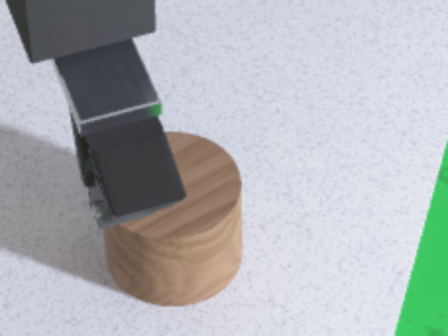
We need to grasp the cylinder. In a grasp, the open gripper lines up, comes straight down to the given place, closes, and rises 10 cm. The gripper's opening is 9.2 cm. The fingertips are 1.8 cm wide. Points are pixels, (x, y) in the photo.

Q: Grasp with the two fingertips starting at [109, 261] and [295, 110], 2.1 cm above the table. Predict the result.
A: It's held firmly, and lifts cleanly.
